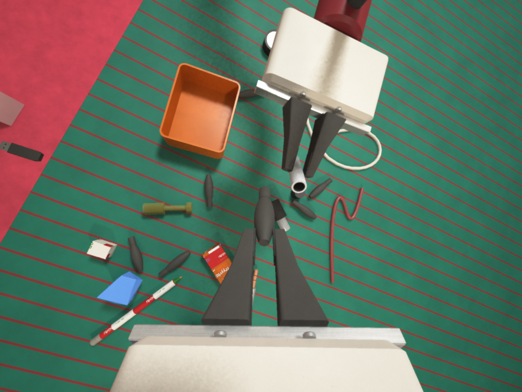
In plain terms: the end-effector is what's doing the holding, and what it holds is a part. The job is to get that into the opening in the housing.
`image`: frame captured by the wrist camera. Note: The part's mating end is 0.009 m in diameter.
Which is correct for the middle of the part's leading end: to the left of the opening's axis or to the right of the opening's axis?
Left

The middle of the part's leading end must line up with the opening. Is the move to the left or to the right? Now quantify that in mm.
Right, 28 mm

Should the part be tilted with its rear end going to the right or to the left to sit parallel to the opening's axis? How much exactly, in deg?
Right, 1°

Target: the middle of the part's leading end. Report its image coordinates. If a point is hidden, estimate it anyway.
(264, 190)

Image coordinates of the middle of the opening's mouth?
(299, 186)

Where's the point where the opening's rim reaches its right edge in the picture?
(305, 186)

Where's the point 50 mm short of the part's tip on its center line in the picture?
(264, 239)

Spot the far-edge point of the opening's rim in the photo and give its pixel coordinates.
(299, 191)

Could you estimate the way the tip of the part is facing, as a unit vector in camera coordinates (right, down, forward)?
[0.03, -0.61, 0.79]

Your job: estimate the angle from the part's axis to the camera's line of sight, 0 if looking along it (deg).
37°

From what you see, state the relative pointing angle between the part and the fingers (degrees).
1°

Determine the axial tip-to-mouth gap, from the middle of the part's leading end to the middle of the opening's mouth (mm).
3 mm

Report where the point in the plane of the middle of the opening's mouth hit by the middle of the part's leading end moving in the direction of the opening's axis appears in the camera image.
(264, 188)
